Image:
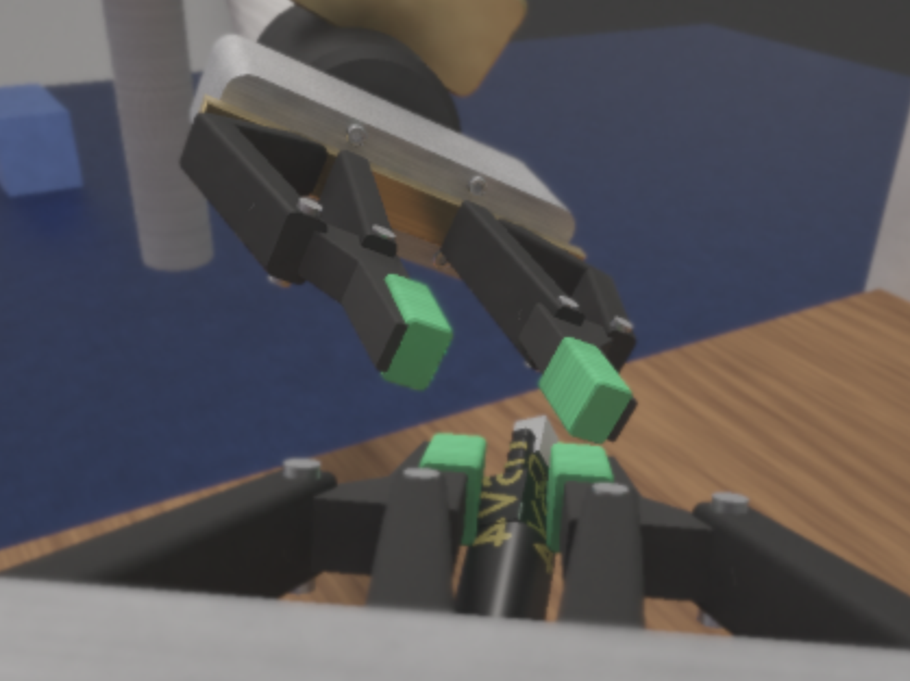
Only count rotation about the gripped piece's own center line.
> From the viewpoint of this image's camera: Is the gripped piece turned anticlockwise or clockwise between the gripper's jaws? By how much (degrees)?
27° anticlockwise

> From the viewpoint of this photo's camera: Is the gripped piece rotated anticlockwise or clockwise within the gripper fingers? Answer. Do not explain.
anticlockwise

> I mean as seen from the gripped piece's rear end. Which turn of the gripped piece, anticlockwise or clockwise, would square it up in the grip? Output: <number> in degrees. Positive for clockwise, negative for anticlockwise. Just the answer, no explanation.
27

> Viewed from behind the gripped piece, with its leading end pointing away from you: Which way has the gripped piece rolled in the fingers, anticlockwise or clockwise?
anticlockwise
